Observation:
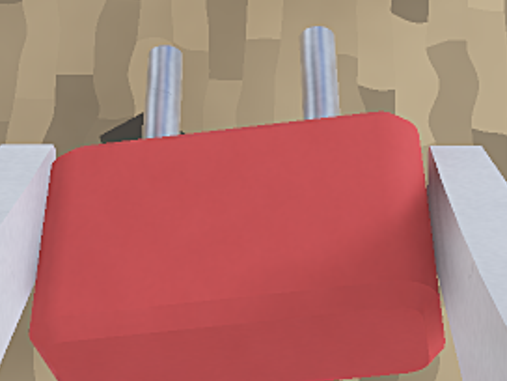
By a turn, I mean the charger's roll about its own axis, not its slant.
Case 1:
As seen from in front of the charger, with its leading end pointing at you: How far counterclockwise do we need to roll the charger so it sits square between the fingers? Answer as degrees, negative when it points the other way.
9
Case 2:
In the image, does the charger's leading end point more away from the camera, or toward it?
Away
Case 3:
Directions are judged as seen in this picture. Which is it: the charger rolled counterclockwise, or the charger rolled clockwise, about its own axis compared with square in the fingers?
Counterclockwise
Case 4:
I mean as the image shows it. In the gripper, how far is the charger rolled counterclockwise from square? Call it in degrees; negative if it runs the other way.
9
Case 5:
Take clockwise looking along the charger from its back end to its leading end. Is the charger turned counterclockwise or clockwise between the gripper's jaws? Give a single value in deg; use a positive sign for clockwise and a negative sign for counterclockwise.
-9
